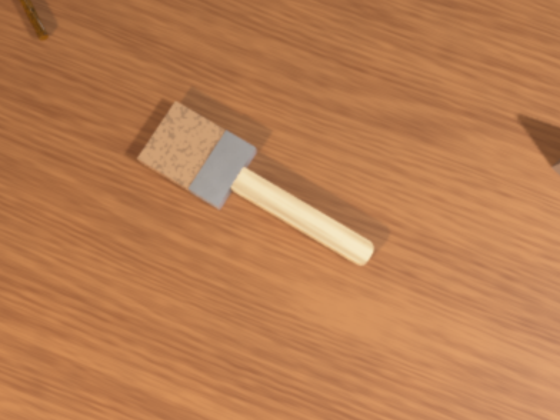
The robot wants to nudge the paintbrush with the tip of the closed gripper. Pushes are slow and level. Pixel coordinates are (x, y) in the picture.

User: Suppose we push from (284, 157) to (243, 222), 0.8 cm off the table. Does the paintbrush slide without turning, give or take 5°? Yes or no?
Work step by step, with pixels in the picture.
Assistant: In the picture, it goes mostly down.
The center of mass is at (237, 178).
The push's line passes right of the center of mass.
Pushing down, right of the center of mass, turns it clockwise.
Answer: No
